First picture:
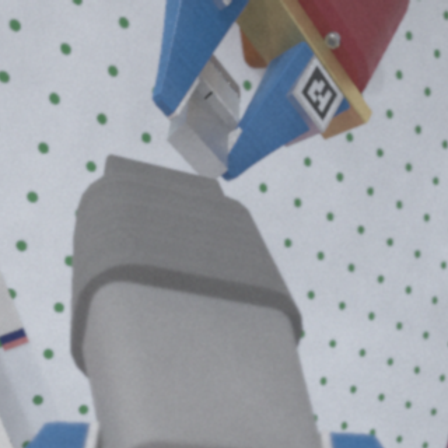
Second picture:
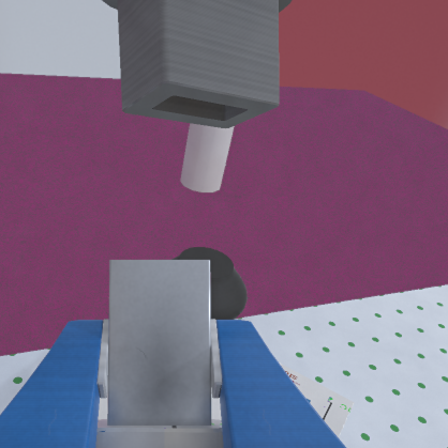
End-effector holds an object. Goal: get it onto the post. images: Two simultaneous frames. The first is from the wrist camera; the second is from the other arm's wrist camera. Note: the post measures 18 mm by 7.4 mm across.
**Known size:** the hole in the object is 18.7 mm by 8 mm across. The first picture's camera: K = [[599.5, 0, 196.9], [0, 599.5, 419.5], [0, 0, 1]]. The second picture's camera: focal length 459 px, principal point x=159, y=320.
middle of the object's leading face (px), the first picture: x=156, y=201
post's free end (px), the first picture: x=197, y=154
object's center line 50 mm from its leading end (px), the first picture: x=181, y=307
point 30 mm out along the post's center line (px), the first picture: x=191, y=208
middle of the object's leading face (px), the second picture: x=200, y=109
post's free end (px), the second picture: x=159, y=264
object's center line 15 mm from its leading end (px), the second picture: x=198, y=30
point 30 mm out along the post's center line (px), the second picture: x=160, y=112
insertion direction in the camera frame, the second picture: [0.00, 0.99, -0.10]
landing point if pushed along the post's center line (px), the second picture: x=202, y=269
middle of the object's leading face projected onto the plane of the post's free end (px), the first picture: x=167, y=142

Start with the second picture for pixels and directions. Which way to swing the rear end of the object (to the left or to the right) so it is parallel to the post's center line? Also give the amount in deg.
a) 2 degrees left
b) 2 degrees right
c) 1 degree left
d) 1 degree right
b

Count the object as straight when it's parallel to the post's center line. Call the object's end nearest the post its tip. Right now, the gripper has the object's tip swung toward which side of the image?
Right

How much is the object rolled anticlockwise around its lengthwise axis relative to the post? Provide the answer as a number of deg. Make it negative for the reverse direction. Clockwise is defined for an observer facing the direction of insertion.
31

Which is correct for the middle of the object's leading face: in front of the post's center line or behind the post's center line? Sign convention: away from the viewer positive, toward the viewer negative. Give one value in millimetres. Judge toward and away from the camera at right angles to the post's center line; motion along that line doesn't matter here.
4.3

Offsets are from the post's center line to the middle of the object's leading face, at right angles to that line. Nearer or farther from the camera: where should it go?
nearer

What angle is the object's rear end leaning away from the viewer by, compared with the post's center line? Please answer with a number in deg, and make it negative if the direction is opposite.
-12

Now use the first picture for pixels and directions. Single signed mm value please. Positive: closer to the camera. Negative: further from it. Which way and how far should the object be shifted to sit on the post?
-2.0

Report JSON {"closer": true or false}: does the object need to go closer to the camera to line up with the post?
{"closer": false}
